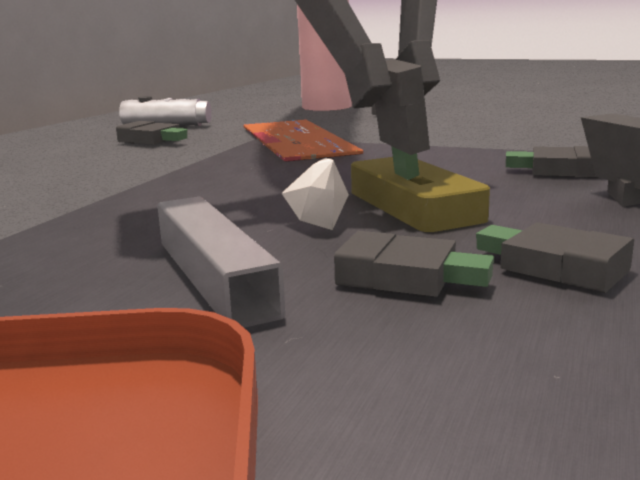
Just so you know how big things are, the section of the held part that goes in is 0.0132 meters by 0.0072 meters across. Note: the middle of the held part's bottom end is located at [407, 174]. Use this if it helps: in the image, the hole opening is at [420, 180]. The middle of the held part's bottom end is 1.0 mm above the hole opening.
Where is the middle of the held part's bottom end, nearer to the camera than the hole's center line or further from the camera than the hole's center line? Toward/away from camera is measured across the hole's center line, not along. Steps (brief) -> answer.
Bottom at [407, 174], hole at [420, 180]
Gap along the axis ≈ 1.0 mm
Pushed straight in, it lands at [407, 176]
Its miss has a component of 3.6 px further from the camera
Scale that way ≈ 0.5 px/mm
Offset = 3.6 / 0.5 = 7.2 mm
=> Further
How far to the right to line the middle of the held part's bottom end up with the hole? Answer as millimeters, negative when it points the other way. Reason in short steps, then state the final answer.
Bottom at [407, 174], hole at [420, 180]
Gap along the axis ≈ 1.0 mm
Pushed straight in, it lands at [407, 176]
Its miss has a component of 12.8 px to the left
Scale that way ≈ 2.09 px/mm
Offset = 12.8 / 2.09 = 6.1 mm
=> 6.1
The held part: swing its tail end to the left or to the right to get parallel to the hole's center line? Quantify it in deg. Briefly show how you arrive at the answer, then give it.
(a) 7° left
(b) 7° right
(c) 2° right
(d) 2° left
Bottom at [407, 174]
50 mm back along its center line: [395, 73]
If it were straight, that would be at [408, 69]
The difference has a component of 12.6 px to the left
At about 2.18 px/mm, that's 12.6 / 2.18 = 5.8 mm
Its tail end leans asin(5.8 / 50) = 7° that way, so its bottom points to the right
=> b
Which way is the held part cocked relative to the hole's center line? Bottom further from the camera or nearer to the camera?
Further
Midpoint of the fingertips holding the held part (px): [396, 95]
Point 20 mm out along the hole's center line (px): [420, 138]
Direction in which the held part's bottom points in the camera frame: [0.16, 0.89, 0.42]
